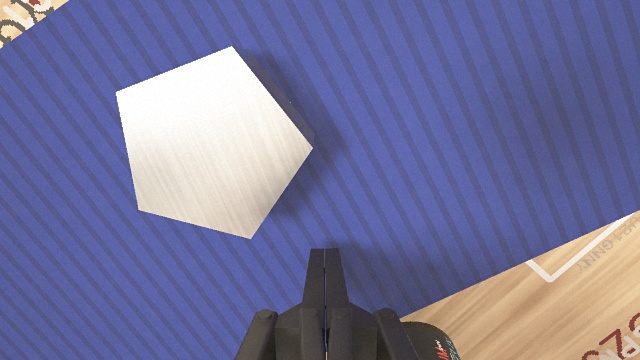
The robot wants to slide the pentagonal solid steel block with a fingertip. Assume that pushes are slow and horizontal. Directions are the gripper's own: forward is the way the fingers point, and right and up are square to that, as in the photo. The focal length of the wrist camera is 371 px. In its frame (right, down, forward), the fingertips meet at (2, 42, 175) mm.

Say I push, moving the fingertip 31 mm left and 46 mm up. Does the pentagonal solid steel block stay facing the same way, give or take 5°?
Yes.
